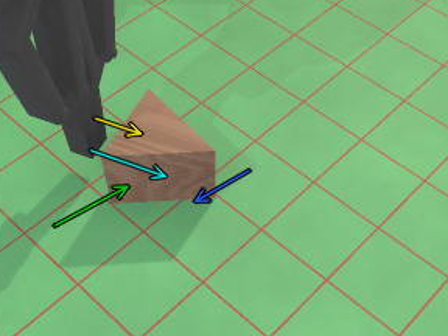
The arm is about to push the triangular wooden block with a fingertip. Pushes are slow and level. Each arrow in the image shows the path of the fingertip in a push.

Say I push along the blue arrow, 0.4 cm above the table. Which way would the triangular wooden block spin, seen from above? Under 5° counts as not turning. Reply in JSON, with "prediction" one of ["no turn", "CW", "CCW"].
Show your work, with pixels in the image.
The push goes from (249, 170) to (195, 201).
In the image, it goes mostly left.
The center of mass is at (157, 155). Projected to the push's height, it's at (159, 173).
The push's line passes below the center of mass.
Pushing left, below the center of mass, turns it clockwise.
Answer: {"prediction": "CW"}
